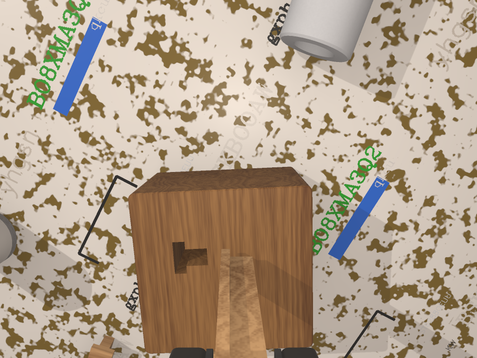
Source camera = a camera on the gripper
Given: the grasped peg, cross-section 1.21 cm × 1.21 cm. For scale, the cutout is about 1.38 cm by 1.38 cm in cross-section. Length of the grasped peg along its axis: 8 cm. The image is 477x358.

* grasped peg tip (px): [236, 263]
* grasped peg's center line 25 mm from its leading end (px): [238, 297]
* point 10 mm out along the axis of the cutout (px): [186, 268]
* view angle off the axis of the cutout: 25.1°
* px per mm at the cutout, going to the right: 2.5
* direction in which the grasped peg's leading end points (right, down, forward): [-0.02, -0.20, 0.98]
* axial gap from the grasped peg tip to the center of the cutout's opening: 5.2 mm
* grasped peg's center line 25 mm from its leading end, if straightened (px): [236, 296]
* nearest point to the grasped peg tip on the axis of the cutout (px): [188, 263]
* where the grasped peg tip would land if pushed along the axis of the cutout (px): [237, 257]
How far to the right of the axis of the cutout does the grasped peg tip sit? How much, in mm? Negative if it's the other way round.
18.6
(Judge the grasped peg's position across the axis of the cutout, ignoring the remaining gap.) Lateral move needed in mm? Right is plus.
-18.6 mm
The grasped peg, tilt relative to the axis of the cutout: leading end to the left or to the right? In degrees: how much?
left, 1.4°
